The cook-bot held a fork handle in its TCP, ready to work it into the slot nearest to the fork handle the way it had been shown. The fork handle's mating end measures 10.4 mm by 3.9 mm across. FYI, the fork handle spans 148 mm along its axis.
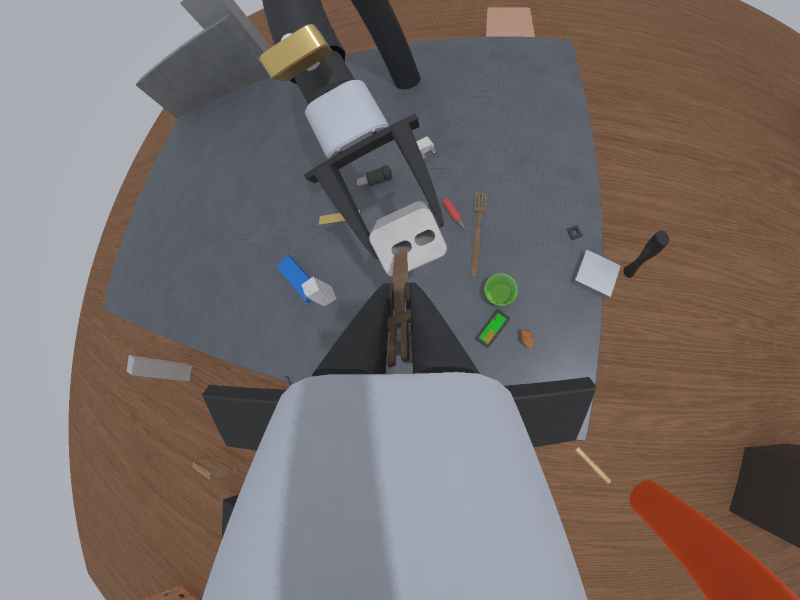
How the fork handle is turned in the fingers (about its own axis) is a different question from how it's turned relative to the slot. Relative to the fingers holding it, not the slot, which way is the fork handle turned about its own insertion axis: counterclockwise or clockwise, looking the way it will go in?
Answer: Counterclockwise
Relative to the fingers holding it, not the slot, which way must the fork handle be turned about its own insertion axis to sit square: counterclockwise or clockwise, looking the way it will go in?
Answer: Clockwise
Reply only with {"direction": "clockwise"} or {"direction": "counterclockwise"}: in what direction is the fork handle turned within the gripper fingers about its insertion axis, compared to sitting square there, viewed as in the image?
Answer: {"direction": "counterclockwise"}
